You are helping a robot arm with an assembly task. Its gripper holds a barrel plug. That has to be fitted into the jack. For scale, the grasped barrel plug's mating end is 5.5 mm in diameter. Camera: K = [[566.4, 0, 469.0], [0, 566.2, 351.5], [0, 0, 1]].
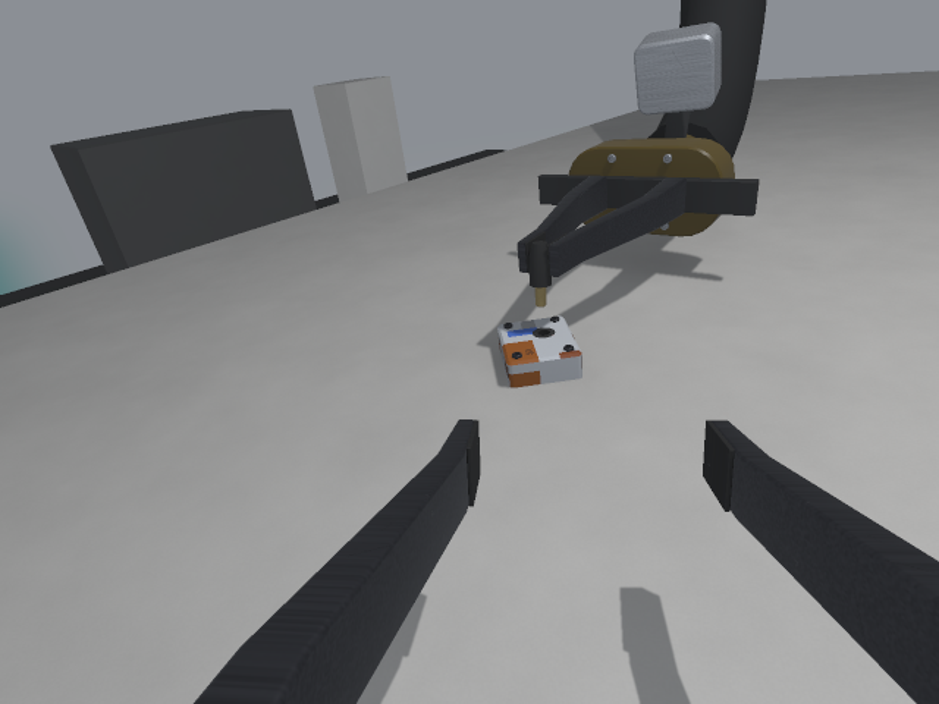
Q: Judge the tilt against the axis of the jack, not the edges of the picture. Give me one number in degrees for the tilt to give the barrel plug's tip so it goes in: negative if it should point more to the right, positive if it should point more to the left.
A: -3°
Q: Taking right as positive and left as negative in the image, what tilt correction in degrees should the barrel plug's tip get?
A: 3°
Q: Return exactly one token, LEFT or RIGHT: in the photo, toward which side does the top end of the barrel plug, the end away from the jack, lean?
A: RIGHT
